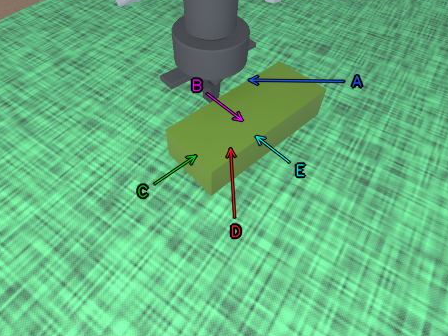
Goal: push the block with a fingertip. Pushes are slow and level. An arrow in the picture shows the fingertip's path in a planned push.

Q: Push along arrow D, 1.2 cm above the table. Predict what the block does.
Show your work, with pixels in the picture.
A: The push goes from [234, 217] to [230, 148].
In the picture, it goes mostly up.
The center of mass is at [249, 121]. Projected to the push's height, it's at [248, 125].
The push's line passes left of the center of mass.
Pushing up, left of the center of mass, turns it clockwise.
Answer: It slides, and turns clockwise by about 15° (seen from above).
